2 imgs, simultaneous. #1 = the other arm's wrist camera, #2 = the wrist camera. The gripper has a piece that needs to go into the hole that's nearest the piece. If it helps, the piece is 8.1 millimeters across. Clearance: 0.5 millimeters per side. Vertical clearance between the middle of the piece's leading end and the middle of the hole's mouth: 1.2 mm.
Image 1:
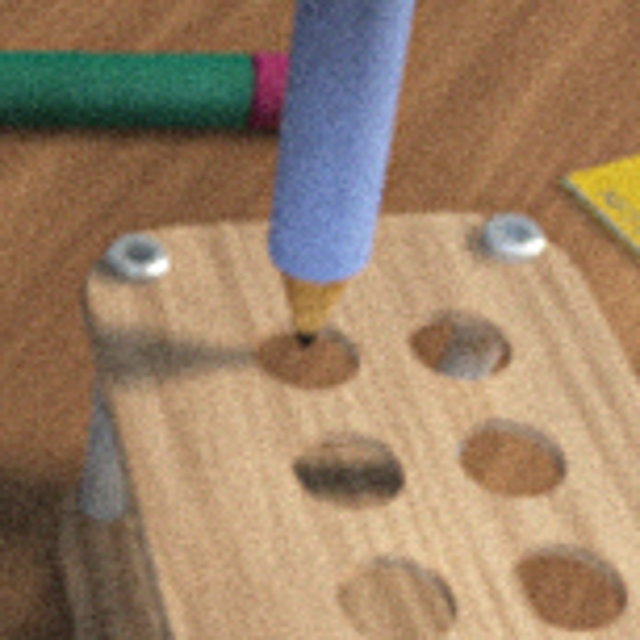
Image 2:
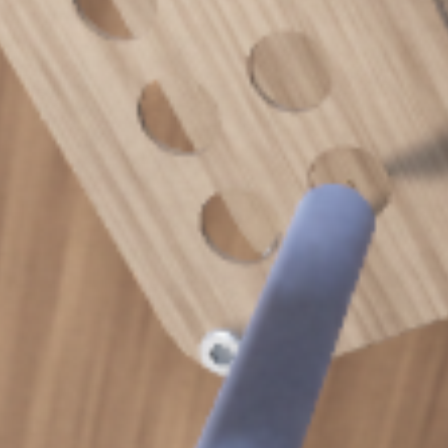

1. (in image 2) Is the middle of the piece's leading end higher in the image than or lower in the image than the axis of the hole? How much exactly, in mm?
higher, 0.7 mm

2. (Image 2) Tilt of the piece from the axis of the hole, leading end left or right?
left

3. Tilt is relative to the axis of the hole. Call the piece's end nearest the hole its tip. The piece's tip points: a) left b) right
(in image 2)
a

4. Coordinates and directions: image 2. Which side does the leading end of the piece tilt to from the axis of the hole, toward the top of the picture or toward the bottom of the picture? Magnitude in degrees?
up, 2°
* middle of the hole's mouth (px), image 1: (306, 353)
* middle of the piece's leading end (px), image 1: (304, 347)
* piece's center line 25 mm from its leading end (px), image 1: (343, 74)
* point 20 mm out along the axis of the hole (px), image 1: (358, 153)
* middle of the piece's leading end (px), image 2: (349, 184)
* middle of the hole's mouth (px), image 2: (349, 185)
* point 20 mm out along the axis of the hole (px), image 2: (302, 257)
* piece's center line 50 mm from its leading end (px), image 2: (266, 404)
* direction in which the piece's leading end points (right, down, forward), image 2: [0.00, -0.52, 0.86]
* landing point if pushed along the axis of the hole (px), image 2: (352, 180)
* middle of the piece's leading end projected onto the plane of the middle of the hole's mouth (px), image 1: (301, 358)

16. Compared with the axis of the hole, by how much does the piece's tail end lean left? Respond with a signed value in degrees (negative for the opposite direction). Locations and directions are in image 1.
5

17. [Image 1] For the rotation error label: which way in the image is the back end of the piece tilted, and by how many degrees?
Left, 5°
